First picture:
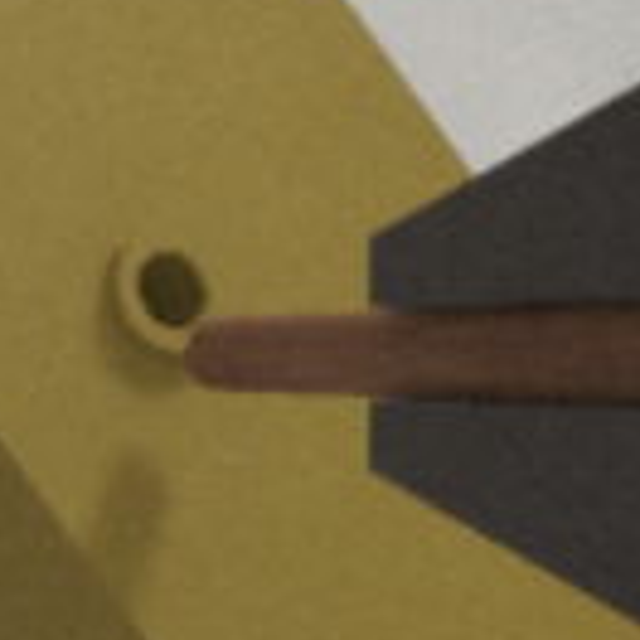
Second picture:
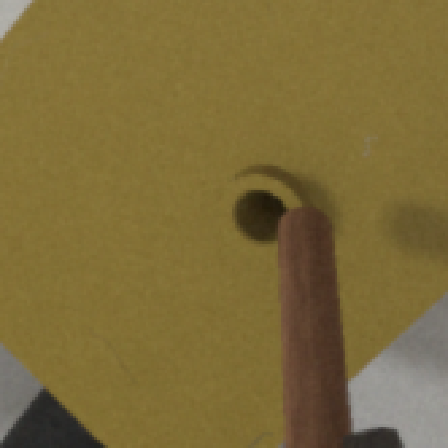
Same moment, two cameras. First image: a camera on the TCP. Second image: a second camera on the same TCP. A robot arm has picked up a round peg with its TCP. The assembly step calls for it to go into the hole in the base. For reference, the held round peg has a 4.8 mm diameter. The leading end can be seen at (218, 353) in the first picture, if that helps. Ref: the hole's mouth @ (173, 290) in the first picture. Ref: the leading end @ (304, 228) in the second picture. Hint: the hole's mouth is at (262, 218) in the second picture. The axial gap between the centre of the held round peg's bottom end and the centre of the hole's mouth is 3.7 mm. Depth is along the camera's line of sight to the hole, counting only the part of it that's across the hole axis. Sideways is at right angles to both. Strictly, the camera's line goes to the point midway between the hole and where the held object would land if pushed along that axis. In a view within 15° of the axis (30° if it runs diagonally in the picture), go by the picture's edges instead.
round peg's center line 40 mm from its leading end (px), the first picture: (529, 353)
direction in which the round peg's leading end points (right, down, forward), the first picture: [-0.25, 0.00, 0.97]
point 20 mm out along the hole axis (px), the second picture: (182, 337)
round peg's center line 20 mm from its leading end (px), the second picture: (315, 390)
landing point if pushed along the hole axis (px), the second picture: (316, 208)
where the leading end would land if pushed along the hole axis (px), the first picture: (188, 369)

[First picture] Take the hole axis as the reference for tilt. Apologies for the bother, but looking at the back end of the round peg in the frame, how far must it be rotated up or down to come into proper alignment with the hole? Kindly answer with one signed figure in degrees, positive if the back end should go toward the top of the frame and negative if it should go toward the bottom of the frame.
+9.4°

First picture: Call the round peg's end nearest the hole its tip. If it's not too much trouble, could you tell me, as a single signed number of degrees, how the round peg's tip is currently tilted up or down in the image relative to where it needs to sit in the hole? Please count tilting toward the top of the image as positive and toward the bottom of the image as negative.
+9.4°

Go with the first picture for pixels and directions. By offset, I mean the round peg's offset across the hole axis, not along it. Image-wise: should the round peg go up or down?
Up

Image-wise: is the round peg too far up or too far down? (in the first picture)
Too far down

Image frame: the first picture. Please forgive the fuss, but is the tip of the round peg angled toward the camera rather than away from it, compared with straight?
No

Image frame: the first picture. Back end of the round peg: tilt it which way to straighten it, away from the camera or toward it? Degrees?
Away from the camera, 17.2°

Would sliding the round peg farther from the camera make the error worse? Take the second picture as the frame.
No
